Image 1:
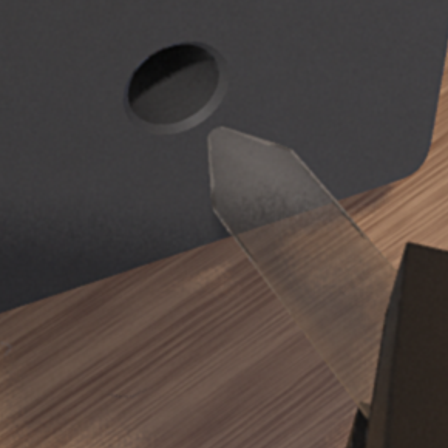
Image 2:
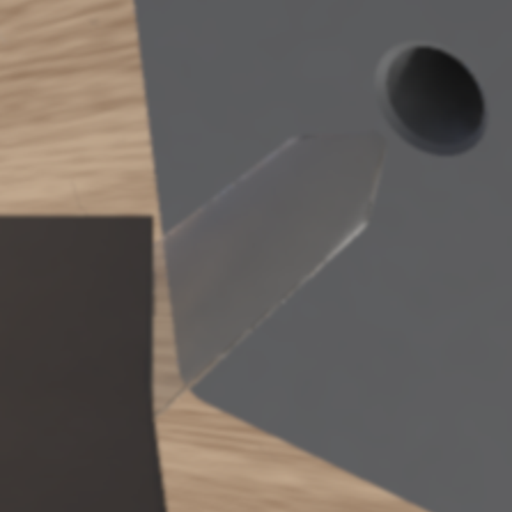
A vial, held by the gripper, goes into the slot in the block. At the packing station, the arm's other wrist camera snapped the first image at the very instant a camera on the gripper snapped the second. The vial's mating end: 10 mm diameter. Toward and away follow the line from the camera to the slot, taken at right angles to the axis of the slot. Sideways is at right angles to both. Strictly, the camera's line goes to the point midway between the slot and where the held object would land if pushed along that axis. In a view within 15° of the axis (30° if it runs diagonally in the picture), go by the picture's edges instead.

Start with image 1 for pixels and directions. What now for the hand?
It's lined up and straight, so guide it straight in.
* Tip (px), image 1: [218, 136]
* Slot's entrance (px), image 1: [177, 89]
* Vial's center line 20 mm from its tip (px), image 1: [310, 251]
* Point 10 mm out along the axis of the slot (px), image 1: [217, 138]
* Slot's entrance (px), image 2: [429, 99]
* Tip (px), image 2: [375, 142]
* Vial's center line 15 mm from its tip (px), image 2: [282, 220]
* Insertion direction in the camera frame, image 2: [0.64, -0.39, 0.67]
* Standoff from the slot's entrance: 9.8 mm
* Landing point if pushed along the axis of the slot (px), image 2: [427, 98]
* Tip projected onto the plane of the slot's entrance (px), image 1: [180, 88]
